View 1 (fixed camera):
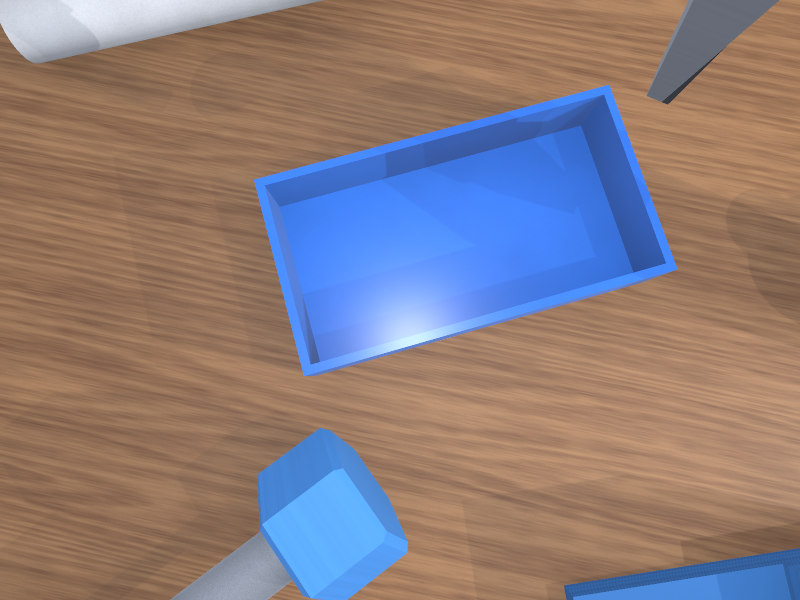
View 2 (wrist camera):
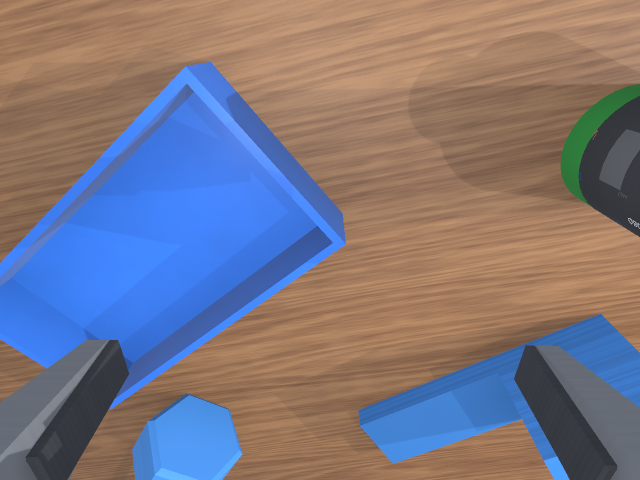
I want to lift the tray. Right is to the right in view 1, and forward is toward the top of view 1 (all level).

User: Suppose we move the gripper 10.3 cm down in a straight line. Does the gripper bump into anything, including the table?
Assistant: No.
